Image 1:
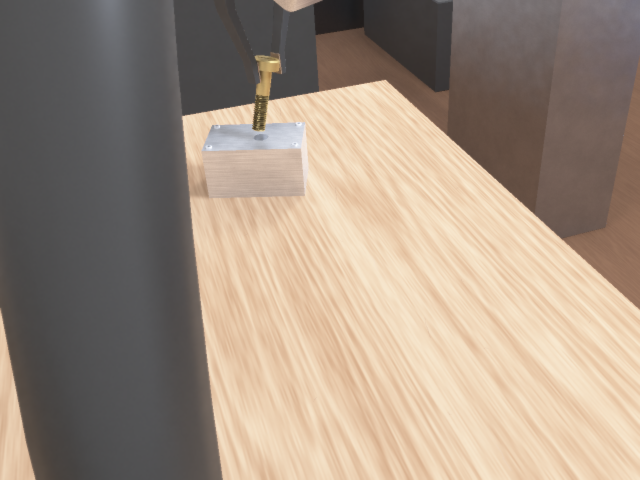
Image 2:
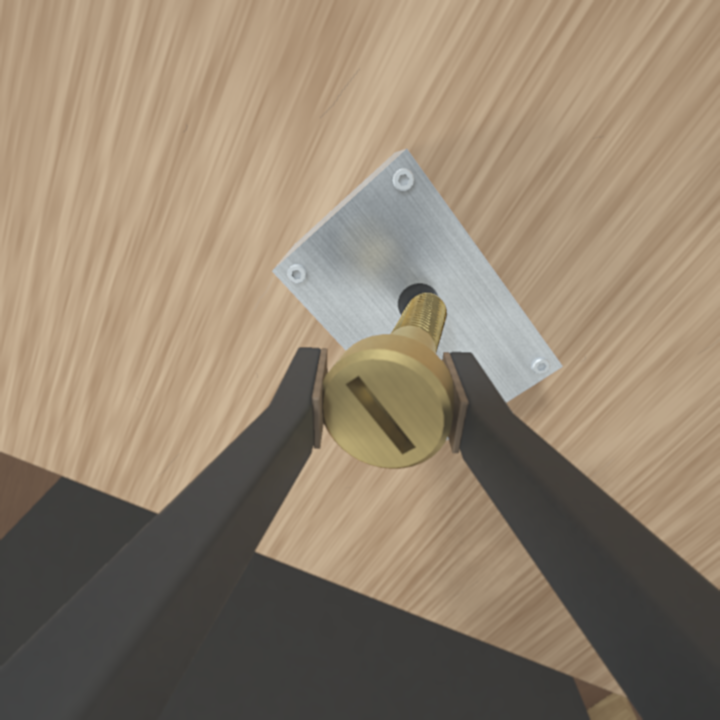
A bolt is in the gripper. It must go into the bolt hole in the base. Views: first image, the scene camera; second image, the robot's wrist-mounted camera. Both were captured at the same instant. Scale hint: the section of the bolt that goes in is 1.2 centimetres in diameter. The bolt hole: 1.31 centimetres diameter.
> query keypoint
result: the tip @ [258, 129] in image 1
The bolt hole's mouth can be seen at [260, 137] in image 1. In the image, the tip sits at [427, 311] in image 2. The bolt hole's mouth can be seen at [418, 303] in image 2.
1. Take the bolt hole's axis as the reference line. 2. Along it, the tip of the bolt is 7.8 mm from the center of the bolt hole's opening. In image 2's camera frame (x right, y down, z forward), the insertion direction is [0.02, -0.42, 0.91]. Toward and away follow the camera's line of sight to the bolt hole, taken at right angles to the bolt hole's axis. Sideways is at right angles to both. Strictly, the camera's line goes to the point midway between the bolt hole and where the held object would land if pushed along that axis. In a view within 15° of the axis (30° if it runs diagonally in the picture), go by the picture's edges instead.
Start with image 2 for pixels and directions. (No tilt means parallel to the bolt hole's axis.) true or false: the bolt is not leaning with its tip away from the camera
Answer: false

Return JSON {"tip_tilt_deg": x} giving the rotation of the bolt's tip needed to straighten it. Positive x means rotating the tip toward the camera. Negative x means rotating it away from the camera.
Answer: {"tip_tilt_deg": 8}
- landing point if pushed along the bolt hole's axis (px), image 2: [423, 303]

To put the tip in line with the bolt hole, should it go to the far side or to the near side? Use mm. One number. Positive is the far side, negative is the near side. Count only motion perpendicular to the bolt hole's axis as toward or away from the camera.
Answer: -0.8

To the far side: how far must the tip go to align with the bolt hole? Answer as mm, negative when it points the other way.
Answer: -0.8
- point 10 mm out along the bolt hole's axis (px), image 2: [422, 313]
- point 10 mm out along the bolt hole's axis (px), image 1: [259, 126]

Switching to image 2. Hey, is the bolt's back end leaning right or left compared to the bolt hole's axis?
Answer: left

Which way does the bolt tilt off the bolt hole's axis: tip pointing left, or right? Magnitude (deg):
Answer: right, 13°
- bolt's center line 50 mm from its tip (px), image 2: [394, 385]
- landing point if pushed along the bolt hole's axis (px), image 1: [259, 137]
